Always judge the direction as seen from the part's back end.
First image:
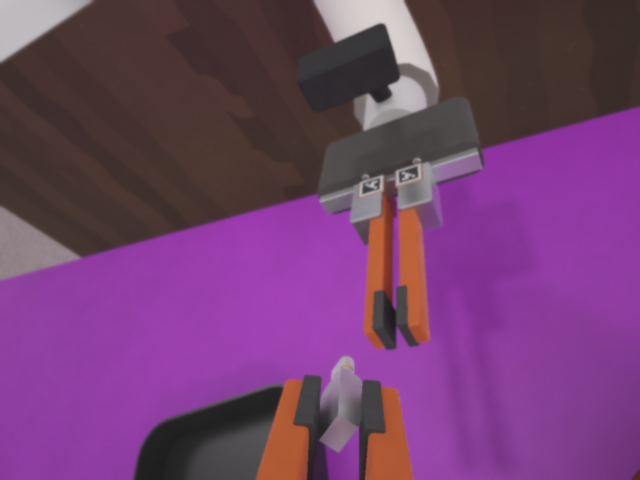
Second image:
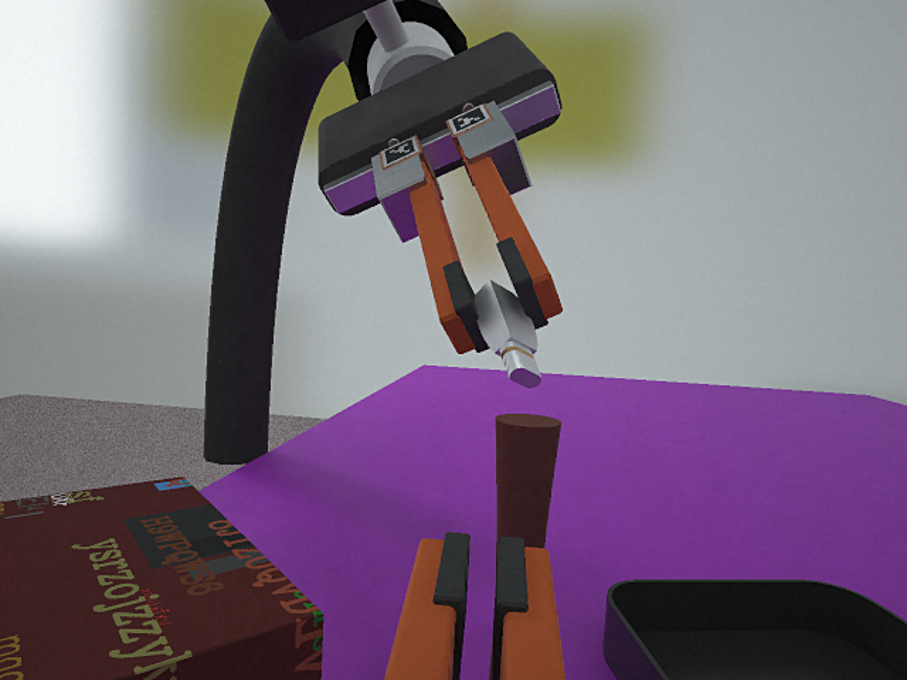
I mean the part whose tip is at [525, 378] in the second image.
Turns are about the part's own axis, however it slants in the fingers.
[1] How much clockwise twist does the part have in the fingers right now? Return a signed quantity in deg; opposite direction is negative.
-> 30
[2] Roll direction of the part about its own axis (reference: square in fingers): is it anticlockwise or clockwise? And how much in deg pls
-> Clockwise, 30°
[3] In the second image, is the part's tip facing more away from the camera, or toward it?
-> Toward
